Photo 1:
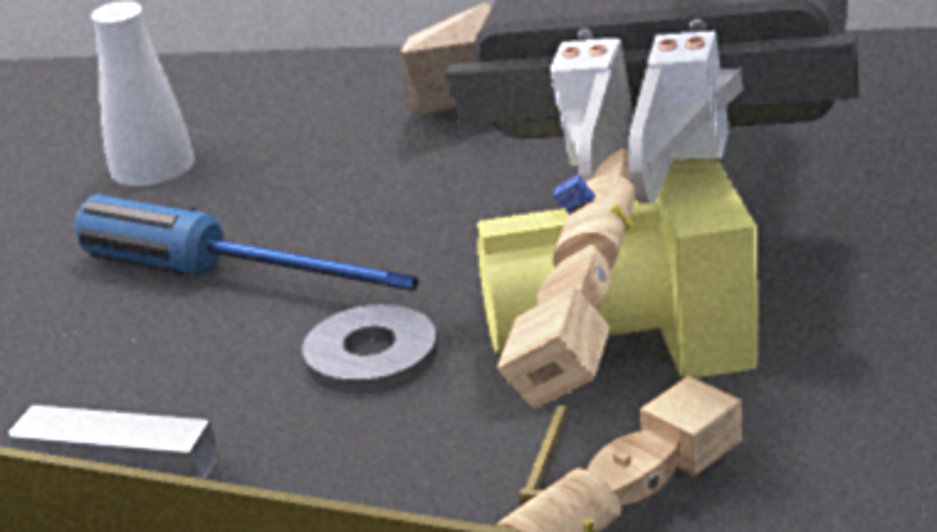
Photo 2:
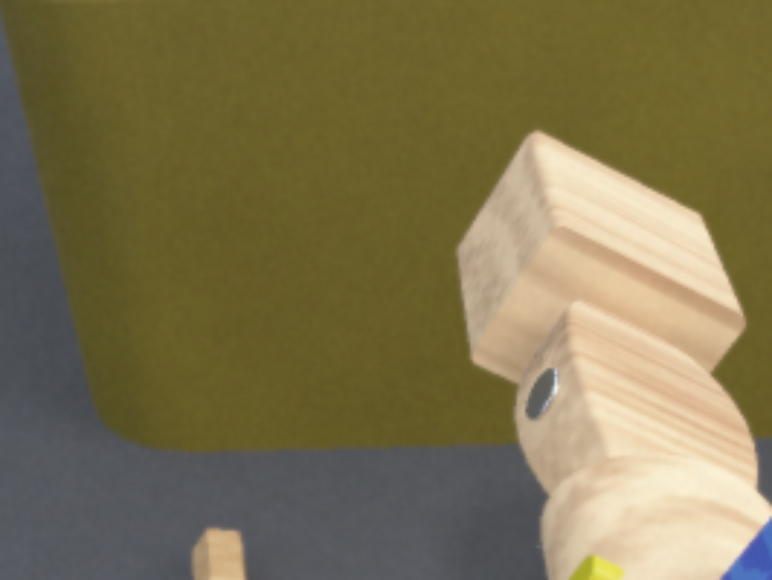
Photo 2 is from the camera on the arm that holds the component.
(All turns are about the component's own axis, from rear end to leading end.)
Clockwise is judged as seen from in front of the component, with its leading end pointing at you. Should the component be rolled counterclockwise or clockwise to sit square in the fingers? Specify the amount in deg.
Clockwise, 28°
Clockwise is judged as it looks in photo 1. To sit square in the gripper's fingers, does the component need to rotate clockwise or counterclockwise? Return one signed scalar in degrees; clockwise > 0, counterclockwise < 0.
28
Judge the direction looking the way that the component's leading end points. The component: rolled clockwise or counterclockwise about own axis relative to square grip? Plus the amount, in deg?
Clockwise, 28°
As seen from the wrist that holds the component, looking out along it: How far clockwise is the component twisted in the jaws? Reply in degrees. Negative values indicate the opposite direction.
28
